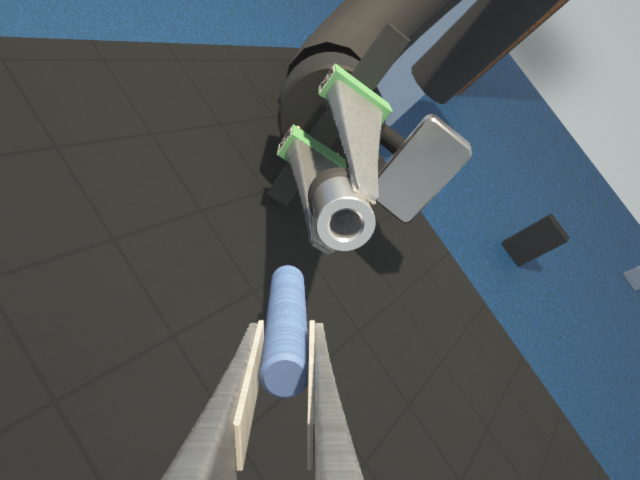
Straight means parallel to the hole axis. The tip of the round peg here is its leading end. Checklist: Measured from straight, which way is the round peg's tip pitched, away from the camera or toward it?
The tip is pitched 12° away from the camera.
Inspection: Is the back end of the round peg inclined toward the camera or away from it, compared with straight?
The back end is inclined 12° toward the camera.
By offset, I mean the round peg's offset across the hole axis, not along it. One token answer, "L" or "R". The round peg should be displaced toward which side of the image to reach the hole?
R
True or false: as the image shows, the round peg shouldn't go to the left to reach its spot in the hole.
True
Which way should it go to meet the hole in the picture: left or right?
Right
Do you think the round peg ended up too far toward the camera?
No
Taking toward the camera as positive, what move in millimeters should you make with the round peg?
13.3 mm
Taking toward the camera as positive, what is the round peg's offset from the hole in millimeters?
-13.3 mm
